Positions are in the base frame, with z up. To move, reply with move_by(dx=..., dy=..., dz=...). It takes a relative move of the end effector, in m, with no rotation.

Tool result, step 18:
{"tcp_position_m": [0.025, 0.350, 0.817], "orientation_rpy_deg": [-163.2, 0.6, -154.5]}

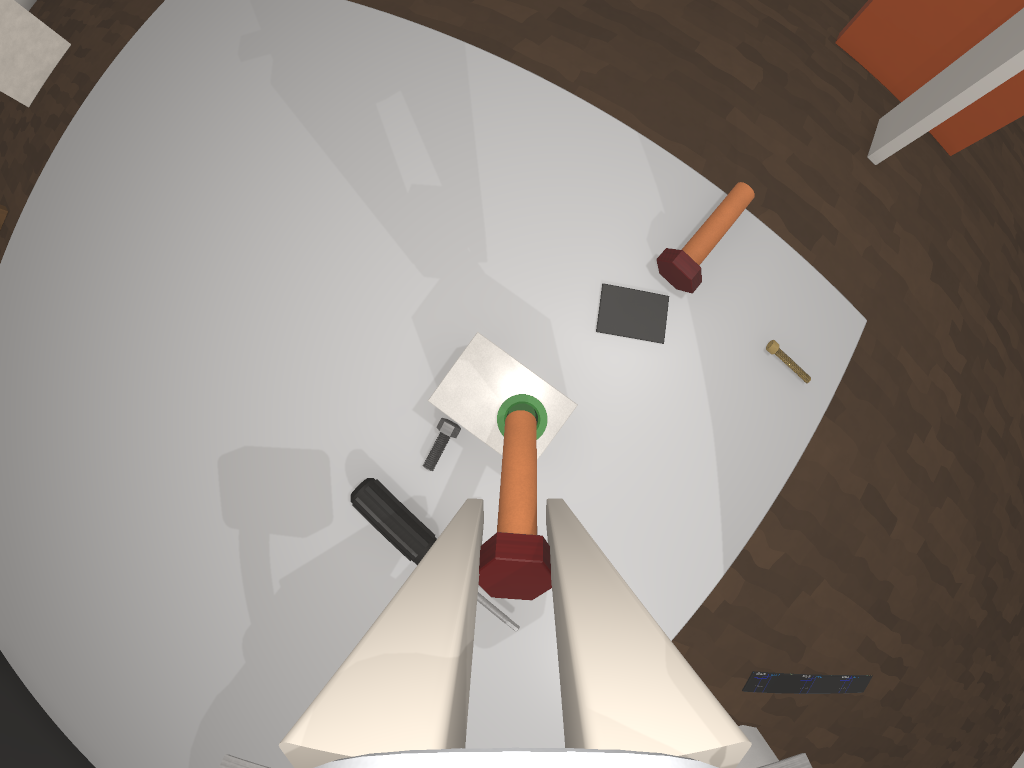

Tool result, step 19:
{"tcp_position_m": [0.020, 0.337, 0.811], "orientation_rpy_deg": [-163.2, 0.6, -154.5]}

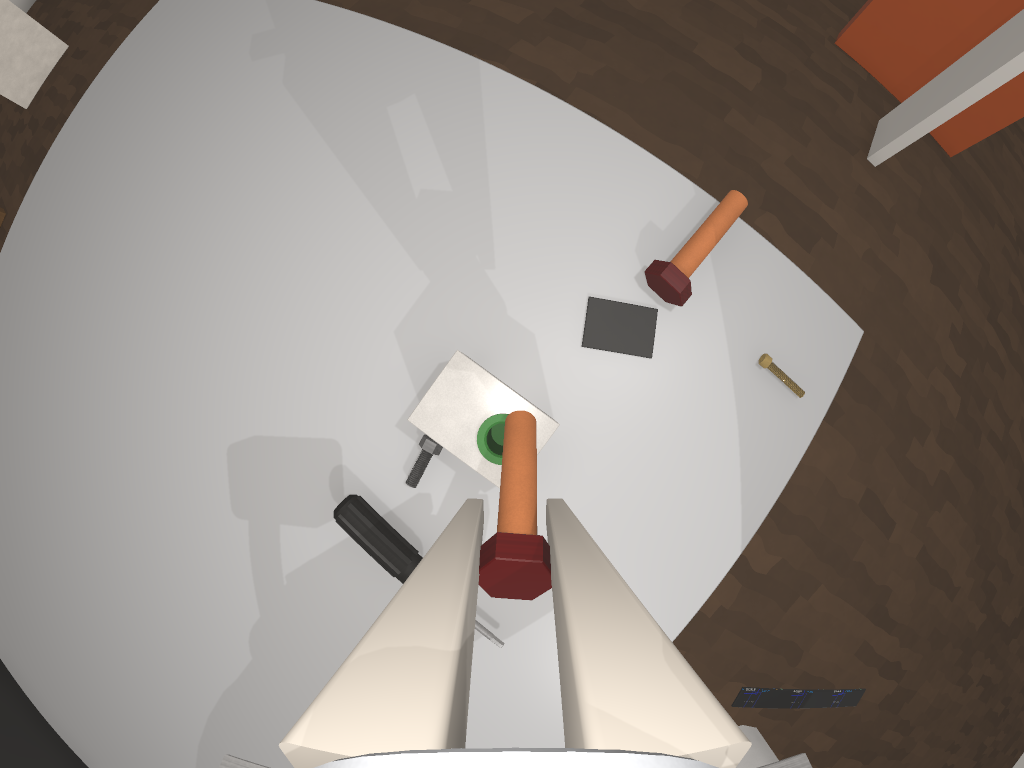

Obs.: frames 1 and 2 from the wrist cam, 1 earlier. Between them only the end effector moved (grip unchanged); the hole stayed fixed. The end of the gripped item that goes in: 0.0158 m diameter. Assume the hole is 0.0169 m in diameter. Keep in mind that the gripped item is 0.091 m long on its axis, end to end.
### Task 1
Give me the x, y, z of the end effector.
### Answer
[0.020, 0.337, 0.811]
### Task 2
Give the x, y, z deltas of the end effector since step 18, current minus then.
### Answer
[-0.005, -0.013, -0.006]
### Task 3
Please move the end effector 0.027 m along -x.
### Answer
move_by(dx=-0.027, dy=0.000, dz=0.000)
